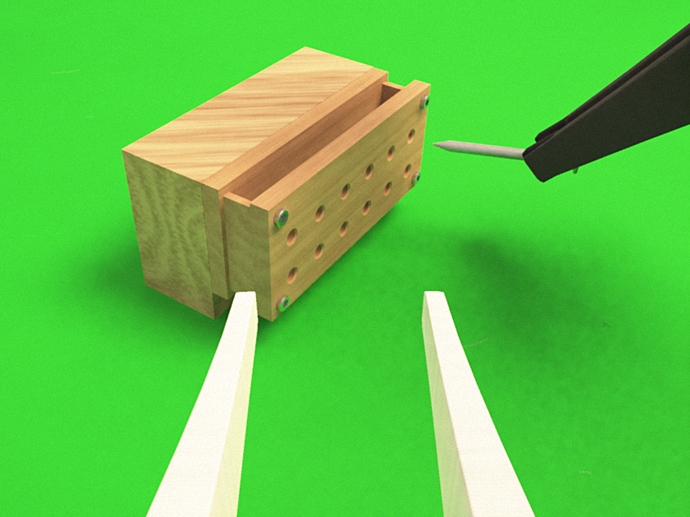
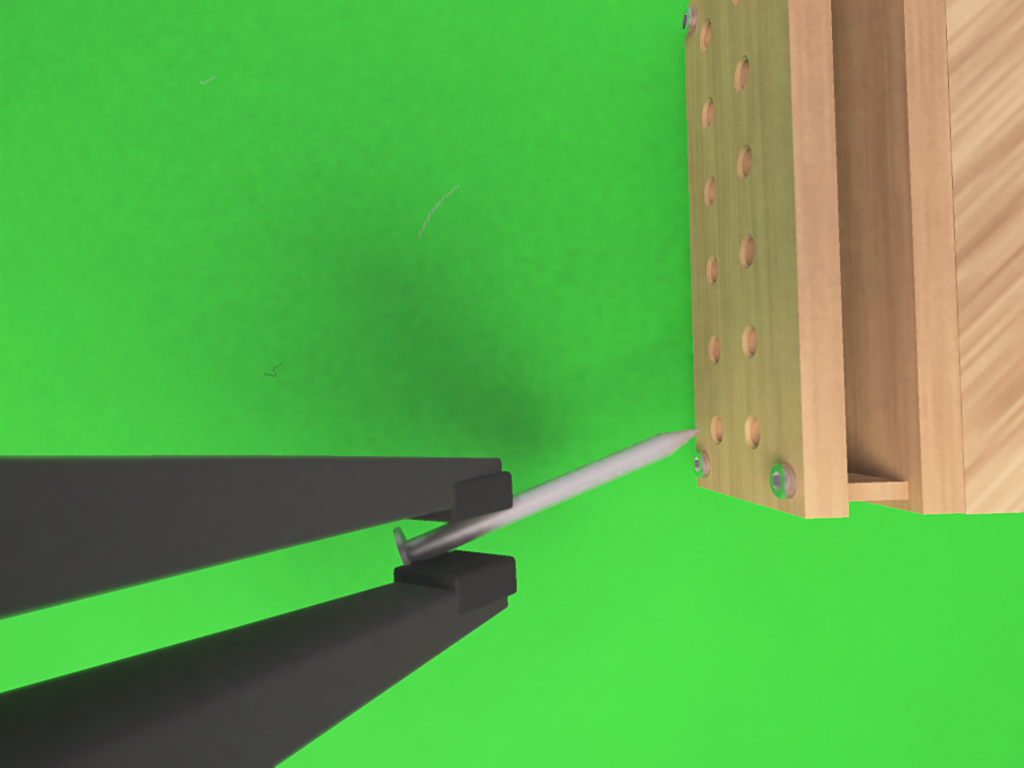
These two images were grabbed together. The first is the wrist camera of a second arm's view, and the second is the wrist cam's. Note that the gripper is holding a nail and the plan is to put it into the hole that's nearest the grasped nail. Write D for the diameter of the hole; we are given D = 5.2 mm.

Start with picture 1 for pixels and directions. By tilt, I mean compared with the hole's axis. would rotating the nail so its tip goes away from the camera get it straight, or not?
yes

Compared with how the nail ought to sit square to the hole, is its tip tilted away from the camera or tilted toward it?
Toward it

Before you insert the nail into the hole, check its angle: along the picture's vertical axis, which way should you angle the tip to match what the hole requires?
Up

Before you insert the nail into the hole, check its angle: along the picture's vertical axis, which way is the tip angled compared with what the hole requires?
Down
